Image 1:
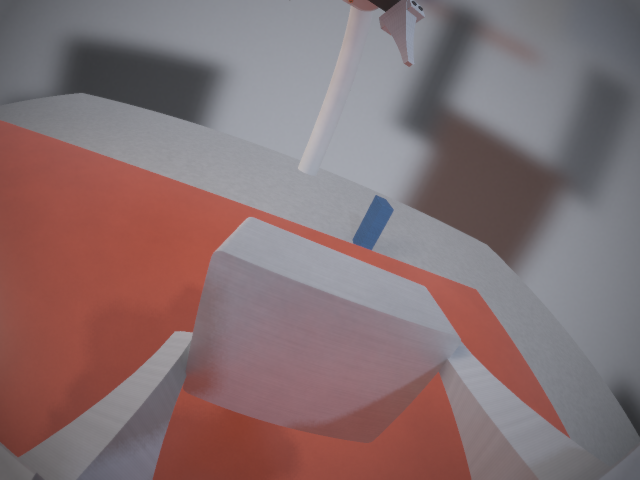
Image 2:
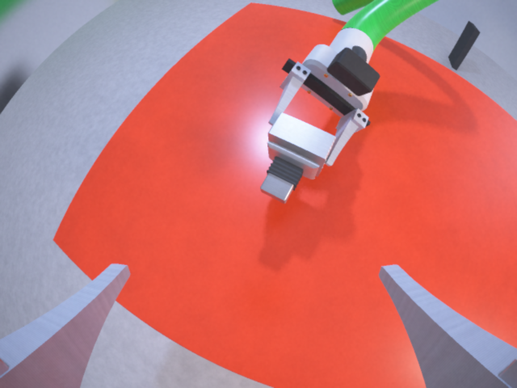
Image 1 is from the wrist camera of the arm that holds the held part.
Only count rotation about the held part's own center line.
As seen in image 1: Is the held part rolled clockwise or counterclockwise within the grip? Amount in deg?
Clockwise, 23°
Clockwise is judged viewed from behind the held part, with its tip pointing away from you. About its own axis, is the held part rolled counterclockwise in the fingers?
No
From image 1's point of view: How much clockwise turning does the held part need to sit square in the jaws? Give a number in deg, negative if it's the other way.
-23
